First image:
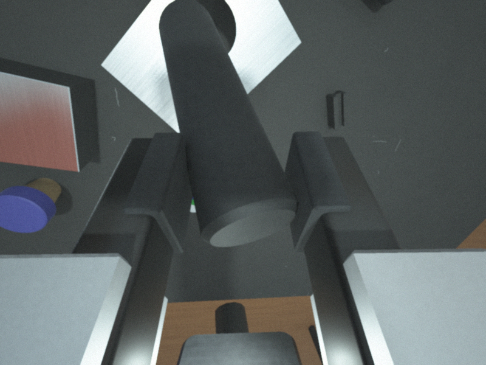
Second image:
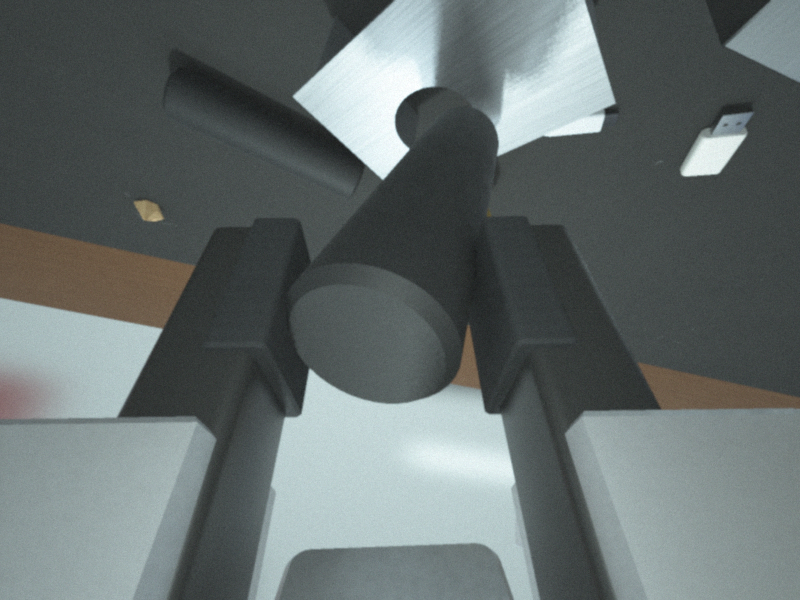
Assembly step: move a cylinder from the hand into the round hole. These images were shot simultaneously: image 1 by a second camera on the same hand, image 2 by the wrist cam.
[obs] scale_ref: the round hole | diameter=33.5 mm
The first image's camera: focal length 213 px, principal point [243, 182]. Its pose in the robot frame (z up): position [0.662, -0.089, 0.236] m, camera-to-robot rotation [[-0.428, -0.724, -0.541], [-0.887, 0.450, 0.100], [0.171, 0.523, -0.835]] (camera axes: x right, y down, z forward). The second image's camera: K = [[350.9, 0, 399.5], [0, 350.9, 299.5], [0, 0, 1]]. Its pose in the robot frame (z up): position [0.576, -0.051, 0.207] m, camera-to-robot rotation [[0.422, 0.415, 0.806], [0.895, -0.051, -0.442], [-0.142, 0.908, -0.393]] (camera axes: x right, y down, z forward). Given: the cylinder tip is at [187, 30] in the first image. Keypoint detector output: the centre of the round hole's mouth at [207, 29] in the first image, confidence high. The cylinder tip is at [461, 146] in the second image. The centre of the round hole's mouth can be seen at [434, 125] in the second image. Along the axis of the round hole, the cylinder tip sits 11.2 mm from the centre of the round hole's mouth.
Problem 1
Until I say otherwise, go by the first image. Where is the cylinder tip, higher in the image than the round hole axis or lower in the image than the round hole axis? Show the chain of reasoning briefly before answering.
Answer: Tip at [187, 30], round hole at [207, 29]
Gap along the axis ≈ 11.2 mm
Pushed straight in, it lands at [188, 32]
Its miss has a component of 3.2 px toward the bottom of the picture
Scale that way ≈ 2.16 px/mm
Offset = 3.2 / 2.16 = 1.5 mm
Answer: Lower

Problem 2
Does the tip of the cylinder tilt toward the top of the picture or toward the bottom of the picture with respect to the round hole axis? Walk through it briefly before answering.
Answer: Tip at [187, 30]
50 mm back along its center line: [206, 90]
If it were straight, that would be at [179, 19]
The difference has a component of 70.5 px toward the bottom of the picture
At about 3.13 px/mm, that's 70.5 / 3.13 = 22.5 mm
Its back end leans asin(22.5 / 50) = 27° that way, so its tip points toward the top of the picture
Answer: Up

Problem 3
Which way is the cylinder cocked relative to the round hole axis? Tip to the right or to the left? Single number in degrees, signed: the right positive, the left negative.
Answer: -8

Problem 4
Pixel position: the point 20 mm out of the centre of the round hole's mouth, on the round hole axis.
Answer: [209, 25]

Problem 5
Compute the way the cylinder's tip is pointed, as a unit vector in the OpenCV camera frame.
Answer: [-0.29, -0.83, 0.48]

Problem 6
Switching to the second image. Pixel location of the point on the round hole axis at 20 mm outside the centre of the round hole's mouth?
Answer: [429, 162]

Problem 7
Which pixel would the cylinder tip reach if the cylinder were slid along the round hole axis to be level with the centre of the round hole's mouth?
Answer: [463, 125]

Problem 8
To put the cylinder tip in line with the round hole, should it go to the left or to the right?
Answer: Left

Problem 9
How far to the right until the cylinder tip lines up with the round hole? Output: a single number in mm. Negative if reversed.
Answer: -11.4
